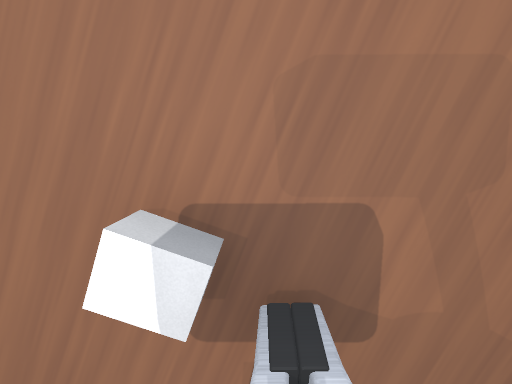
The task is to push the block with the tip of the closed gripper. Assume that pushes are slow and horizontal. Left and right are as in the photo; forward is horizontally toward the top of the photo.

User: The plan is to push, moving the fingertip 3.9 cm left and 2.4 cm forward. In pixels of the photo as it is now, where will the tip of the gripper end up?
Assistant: [187, 269]

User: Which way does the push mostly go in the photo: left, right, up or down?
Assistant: left

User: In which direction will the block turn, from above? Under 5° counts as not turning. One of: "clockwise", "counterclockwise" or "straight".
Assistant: straight
